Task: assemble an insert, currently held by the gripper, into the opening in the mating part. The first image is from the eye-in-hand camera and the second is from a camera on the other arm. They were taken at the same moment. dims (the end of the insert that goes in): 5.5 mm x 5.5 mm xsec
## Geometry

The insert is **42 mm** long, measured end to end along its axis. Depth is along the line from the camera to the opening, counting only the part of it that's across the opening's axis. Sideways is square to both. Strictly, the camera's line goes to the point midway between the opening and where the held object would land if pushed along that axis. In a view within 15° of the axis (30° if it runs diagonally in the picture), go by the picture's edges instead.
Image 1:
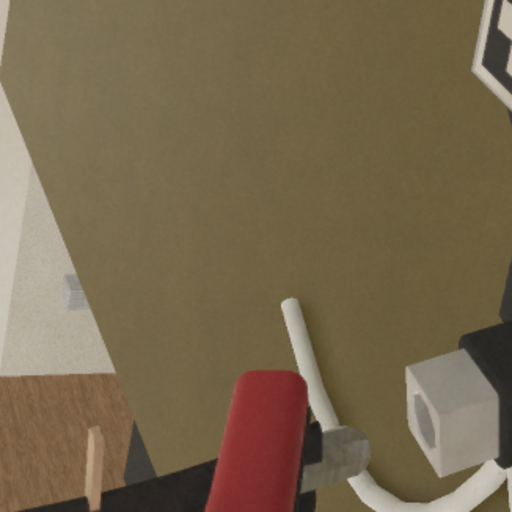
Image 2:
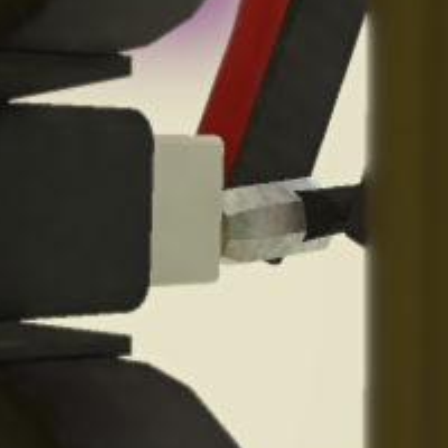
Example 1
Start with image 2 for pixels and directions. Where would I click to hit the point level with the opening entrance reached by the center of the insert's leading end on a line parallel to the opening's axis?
(141, 231)
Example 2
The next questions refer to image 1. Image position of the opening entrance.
(423, 421)
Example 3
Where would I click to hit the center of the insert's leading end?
(362, 446)
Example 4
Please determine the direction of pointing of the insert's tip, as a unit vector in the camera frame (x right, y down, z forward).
[0.85, -0.10, 0.52]
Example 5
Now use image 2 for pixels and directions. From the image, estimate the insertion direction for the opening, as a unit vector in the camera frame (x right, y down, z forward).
[-0.82, 0.04, -0.57]
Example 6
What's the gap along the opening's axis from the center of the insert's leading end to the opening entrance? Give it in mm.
7.0 mm
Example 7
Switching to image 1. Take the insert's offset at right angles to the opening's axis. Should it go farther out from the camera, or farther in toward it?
Farther in toward the camera, 2.9 mm.
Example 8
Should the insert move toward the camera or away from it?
toward
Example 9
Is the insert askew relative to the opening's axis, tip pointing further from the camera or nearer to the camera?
Further
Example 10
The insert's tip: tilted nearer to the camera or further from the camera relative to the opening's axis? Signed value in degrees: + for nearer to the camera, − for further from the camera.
-11
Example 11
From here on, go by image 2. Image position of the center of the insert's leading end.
(211, 230)
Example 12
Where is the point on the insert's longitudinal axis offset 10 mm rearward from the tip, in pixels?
(316, 213)
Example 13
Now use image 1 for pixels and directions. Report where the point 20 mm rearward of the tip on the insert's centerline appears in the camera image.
(196, 497)
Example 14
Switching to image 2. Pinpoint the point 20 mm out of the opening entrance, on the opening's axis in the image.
(353, 206)
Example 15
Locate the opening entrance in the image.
(167, 208)
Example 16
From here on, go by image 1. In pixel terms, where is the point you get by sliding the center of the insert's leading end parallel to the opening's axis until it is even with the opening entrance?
(417, 427)
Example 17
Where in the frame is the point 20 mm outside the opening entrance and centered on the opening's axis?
(255, 477)
